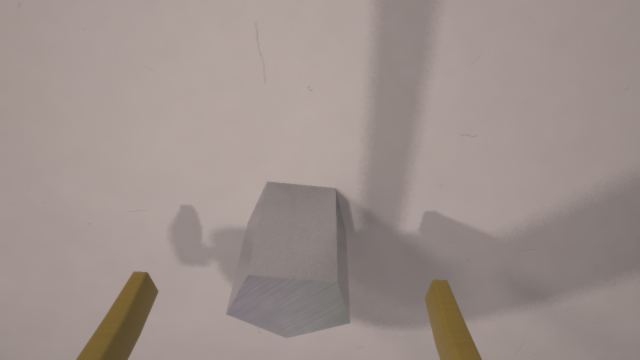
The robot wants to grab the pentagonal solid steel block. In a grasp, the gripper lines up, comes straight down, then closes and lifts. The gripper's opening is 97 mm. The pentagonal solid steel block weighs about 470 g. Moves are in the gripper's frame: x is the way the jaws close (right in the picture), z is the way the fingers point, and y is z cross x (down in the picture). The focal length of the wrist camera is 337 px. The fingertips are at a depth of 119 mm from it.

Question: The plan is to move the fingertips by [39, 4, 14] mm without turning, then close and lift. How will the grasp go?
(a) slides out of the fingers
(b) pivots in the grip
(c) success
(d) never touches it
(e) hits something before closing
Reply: e
